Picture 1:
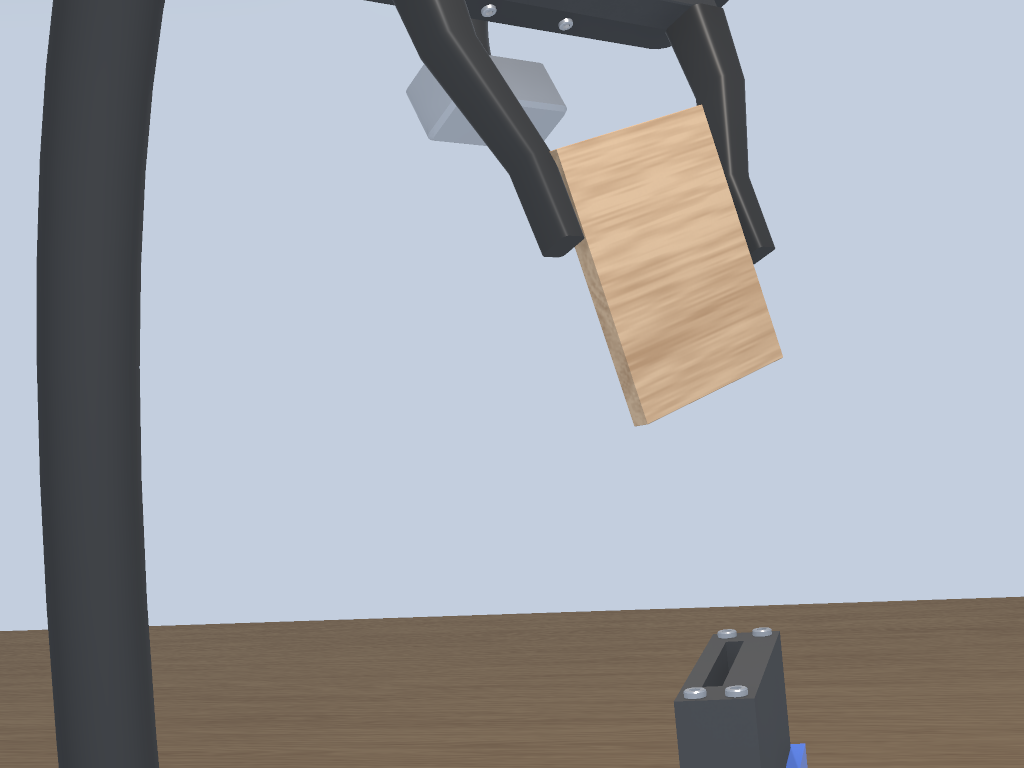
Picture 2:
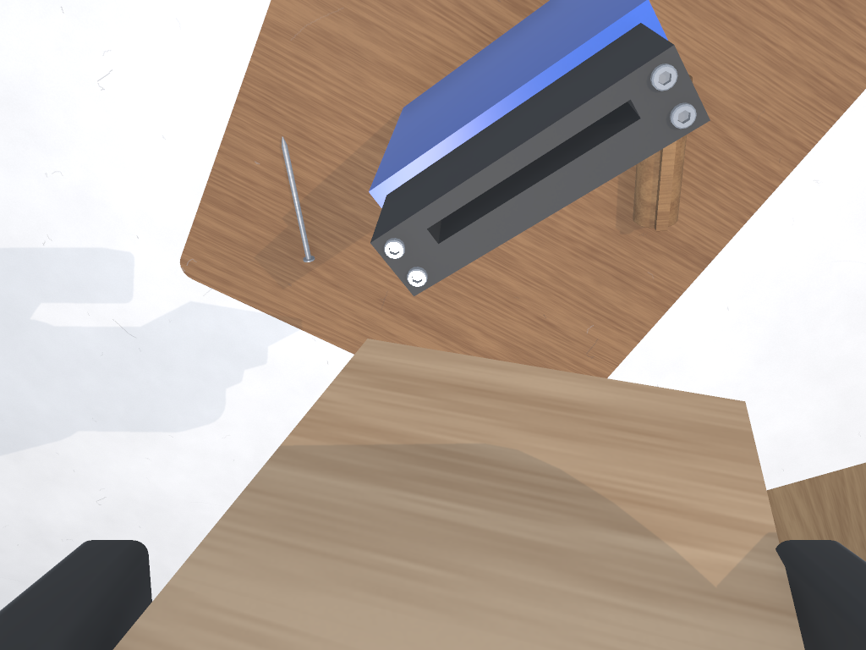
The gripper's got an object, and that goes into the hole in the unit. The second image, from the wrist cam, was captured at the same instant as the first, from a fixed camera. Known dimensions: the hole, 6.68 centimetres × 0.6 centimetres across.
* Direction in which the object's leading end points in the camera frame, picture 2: [0.29, -0.44, 0.85]
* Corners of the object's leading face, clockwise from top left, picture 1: [634, 426], [769, 360], [783, 357], [647, 424]
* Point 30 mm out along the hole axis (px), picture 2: [534, 218]
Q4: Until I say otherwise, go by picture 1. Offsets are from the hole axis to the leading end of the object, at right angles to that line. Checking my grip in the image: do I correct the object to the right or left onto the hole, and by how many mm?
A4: Left, 4.1 mm
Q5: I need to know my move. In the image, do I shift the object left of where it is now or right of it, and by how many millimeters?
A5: Left of it, 4.1 mm
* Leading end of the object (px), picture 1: [711, 390]
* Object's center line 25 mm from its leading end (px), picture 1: [686, 314]
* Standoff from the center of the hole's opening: 85.6 mm
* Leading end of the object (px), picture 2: [541, 380]
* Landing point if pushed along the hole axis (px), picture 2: [518, 201]
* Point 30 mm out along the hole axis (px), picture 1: [715, 567]
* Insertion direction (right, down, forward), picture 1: [0.10, 1.00, 0.02]
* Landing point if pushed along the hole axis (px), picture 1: [737, 665]
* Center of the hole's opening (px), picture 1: [724, 662]
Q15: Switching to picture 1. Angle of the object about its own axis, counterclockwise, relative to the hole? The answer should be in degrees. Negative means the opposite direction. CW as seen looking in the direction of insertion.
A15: -36
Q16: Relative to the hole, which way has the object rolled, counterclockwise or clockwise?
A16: Clockwise
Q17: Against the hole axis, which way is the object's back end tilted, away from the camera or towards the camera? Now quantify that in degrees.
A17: 6 deg towards
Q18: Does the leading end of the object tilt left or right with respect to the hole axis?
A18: Right
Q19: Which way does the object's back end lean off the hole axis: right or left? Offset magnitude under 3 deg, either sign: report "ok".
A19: Left
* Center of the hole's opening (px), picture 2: [527, 177]
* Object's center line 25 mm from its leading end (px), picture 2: [516, 469]
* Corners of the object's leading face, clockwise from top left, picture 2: [367, 338], [745, 400], [736, 428], [368, 363]
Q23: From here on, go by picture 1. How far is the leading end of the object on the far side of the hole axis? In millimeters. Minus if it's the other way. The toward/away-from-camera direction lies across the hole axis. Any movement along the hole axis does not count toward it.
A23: -6.6
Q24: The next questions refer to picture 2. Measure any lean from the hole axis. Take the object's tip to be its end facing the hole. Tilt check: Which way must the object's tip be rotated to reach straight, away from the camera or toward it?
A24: The tip must be rotated 8° toward the camera.
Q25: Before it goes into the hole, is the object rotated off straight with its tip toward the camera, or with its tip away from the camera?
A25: It's rotated with its tip away from the camera.
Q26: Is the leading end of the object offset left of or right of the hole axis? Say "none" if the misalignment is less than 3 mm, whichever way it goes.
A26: Left
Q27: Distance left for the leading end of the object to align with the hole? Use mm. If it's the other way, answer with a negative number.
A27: -3.7
